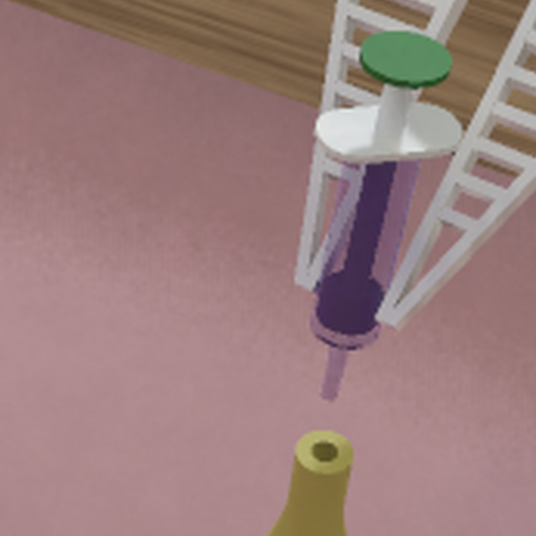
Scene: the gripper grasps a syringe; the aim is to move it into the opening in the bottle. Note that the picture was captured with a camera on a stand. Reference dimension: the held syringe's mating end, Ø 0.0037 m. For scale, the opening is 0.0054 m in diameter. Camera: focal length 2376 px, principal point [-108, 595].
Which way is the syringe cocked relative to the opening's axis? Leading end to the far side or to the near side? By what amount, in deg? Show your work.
If it were straight, the syringe would be seen about 43° from end-on
It's seen about 50° from end-on
Its back end leans 50 - 43 = 7° to the far side, so its leading end points to the near side
=> 7 degrees to the near side
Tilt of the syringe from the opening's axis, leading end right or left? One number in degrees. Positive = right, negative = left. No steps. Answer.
-2
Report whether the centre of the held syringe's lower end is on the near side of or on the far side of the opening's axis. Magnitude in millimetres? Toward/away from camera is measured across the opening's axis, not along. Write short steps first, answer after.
Leading end at [328, 395], opening at [324, 451]
Gap along the axis ≈ 13.7 mm
Pushed straight in, it lands at [321, 442]
Its miss has a component of 8.7 px to the far side
Scale that way ≈ 3.76 px/mm
Offset = 8.7 / 3.76 = 2.3 mm
=> 2.3 mm to the far side
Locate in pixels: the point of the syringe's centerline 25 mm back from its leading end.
[351, 294]
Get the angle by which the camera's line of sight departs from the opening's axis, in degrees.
42
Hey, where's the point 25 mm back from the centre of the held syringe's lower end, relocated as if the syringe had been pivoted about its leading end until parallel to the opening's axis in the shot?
[344, 304]
